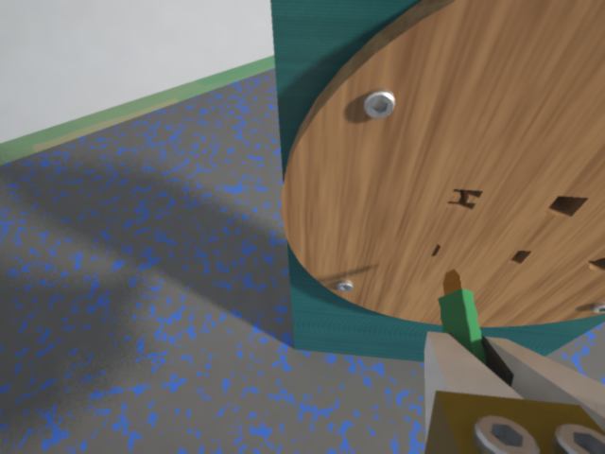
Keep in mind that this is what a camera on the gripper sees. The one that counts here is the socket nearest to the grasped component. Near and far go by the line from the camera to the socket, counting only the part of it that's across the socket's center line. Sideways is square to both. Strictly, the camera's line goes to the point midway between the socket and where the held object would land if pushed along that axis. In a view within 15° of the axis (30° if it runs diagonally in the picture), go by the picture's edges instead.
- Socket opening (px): (436, 250)
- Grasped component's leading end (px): (450, 271)
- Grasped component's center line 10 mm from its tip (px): (456, 305)
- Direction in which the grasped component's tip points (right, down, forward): [0.07, -0.84, 0.54]

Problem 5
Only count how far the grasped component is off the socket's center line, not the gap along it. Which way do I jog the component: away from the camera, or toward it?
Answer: away

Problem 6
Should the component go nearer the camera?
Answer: No

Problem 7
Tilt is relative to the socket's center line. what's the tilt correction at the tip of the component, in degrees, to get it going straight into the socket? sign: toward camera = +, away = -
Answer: -4.1°

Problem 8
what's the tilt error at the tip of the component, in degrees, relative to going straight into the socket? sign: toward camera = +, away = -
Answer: +4.1°

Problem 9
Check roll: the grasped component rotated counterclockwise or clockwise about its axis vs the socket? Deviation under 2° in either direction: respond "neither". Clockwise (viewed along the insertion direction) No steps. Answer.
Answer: Clockwise
